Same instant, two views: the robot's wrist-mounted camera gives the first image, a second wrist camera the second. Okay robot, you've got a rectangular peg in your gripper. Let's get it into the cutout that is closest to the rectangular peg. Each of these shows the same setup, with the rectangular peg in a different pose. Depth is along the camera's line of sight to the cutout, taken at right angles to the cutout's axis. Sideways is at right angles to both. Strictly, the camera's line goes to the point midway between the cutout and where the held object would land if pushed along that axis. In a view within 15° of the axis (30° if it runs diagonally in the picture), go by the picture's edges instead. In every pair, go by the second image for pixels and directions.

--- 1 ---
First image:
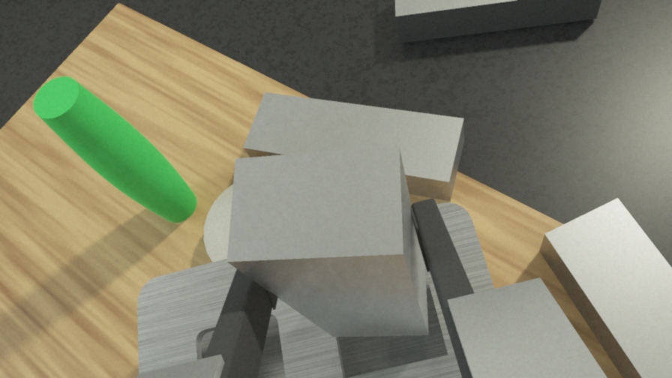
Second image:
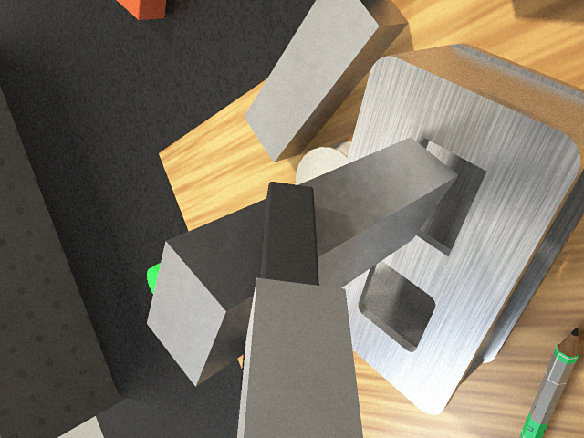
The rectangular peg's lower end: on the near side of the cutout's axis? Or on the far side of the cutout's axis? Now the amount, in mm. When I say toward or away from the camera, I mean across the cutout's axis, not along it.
Far side, 6 mm

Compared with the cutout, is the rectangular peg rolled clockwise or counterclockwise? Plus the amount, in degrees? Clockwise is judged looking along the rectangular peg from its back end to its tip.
Clockwise, 12°

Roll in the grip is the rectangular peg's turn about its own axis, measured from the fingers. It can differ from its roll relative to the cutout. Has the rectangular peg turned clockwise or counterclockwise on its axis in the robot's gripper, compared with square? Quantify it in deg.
Clockwise, 12°

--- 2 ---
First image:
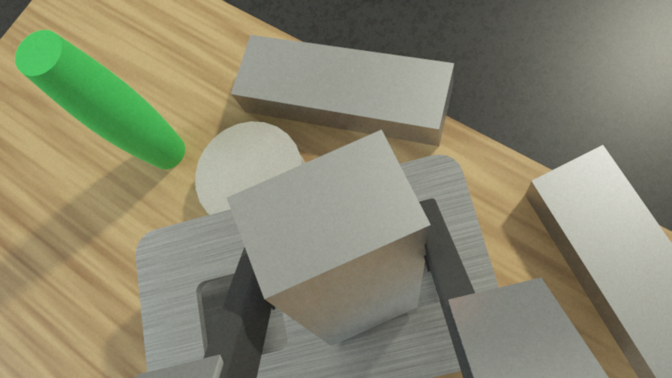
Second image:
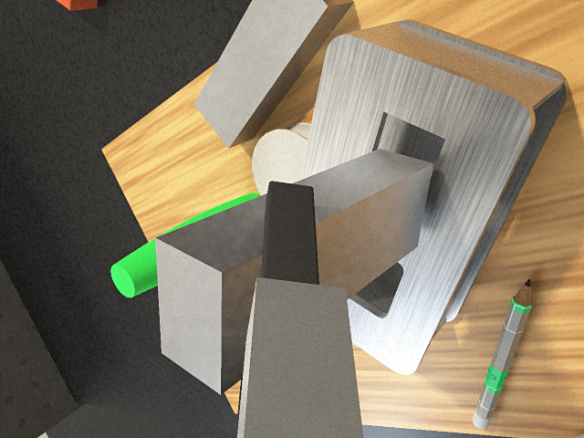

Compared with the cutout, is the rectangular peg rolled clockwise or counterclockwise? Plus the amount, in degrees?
Counterclockwise, 11°

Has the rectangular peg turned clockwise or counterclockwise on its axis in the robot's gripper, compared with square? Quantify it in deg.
Counterclockwise, 11°

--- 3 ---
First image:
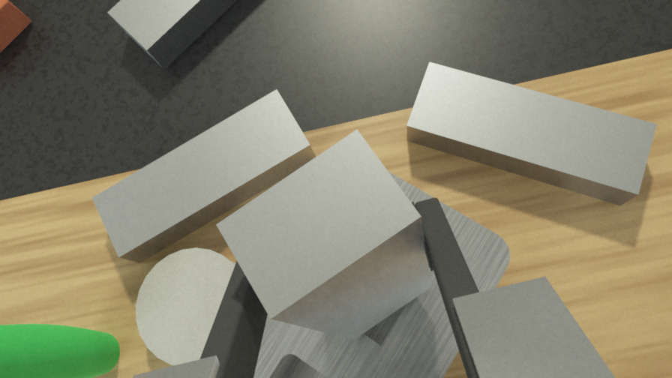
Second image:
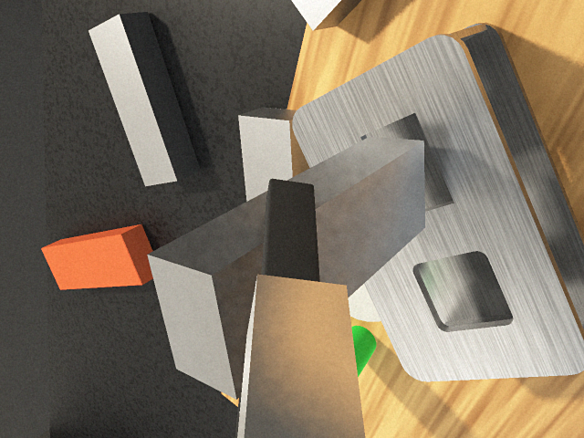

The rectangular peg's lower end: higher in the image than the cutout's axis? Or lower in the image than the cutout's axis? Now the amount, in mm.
Lower, 1 mm

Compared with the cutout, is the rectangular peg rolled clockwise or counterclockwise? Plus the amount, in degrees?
Clockwise, 24°

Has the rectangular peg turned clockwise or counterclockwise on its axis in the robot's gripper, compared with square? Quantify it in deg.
Counterclockwise, 20°

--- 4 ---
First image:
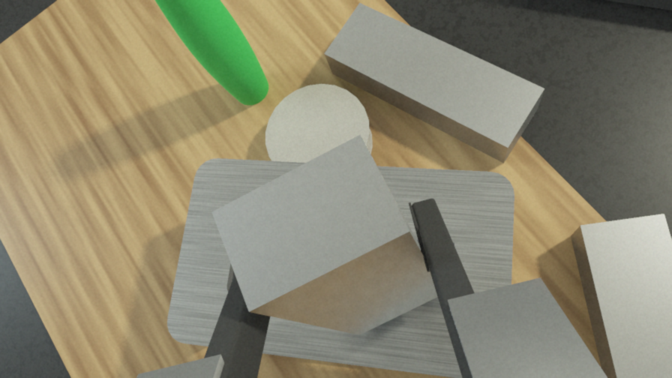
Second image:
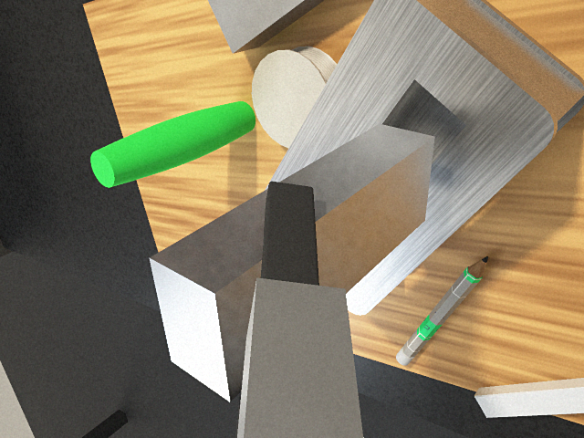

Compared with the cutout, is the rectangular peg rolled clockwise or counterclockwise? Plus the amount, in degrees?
Counterclockwise, 31°

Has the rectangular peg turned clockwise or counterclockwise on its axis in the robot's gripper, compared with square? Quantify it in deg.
Counterclockwise, 12°

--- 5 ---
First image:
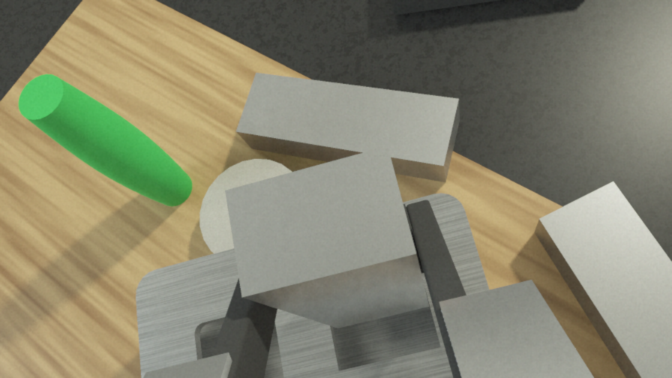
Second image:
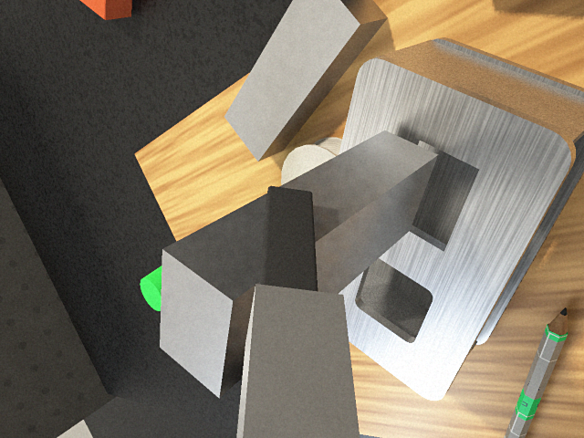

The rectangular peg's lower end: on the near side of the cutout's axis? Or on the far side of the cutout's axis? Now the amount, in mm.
Far side, 5 mm

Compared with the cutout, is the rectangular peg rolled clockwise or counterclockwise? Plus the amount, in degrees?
0°

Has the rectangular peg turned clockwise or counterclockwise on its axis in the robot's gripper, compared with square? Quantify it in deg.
0°
